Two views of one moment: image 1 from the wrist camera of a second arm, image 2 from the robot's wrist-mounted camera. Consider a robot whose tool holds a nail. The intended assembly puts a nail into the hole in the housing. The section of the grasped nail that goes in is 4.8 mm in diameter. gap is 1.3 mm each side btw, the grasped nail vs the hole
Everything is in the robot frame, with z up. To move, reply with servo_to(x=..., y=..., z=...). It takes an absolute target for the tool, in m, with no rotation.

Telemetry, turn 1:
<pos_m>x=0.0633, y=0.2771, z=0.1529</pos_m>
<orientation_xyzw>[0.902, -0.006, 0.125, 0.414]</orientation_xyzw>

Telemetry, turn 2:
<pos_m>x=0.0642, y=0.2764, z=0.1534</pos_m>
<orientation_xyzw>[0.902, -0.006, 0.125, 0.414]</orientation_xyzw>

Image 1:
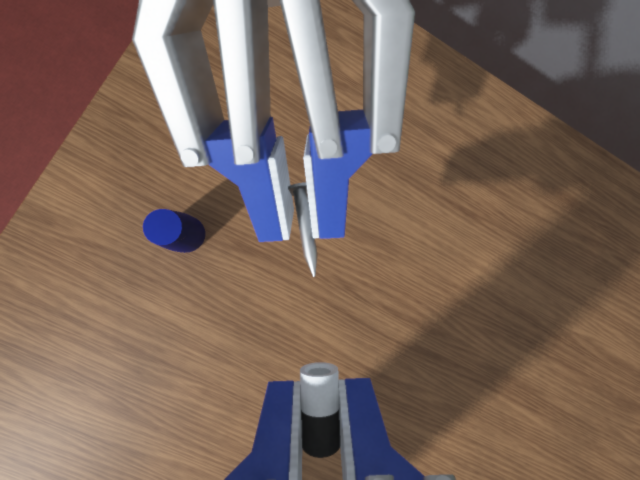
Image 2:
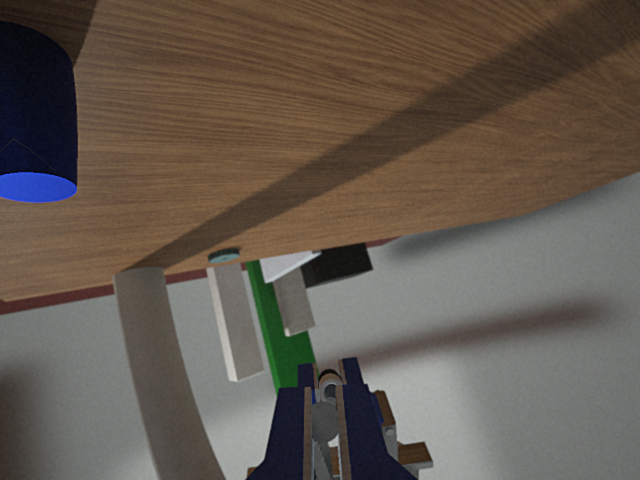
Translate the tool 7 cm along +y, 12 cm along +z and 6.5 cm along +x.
servo_to(x=0.1292, y=0.3464, z=0.2734)
